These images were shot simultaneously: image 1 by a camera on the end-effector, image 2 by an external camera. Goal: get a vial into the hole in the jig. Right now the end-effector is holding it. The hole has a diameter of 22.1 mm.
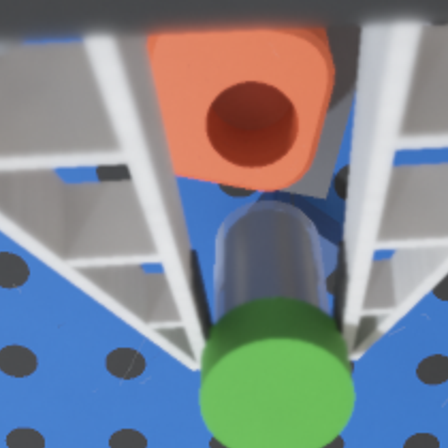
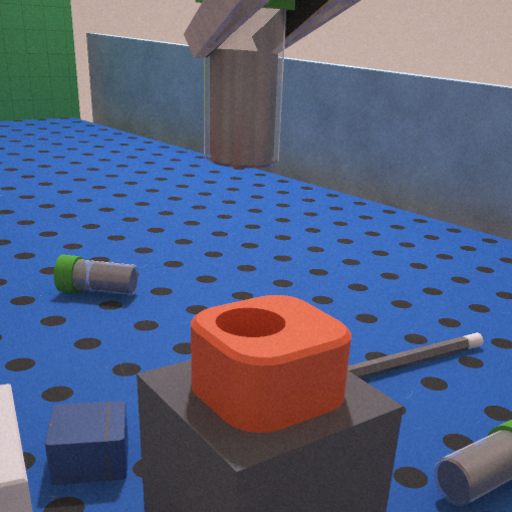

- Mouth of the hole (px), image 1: [252, 125]
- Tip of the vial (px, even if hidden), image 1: [267, 244]
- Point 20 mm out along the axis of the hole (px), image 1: [254, 163]
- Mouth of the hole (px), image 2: [250, 321]
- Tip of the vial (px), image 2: [241, 161]
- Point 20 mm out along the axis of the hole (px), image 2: [252, 261]
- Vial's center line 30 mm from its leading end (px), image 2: [244, 43]
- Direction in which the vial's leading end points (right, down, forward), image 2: [-0.07, 0.89, 0.46]
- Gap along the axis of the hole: 49.0 mm
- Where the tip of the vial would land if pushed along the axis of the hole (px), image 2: [237, 319]
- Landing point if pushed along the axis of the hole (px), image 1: [260, 140]
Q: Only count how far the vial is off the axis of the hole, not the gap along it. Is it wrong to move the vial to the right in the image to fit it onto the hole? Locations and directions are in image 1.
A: Yes
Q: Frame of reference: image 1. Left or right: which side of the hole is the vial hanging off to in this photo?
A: right
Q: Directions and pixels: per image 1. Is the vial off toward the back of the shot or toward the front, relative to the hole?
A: Toward the back
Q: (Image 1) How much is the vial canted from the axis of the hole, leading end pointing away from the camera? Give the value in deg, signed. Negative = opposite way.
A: 0
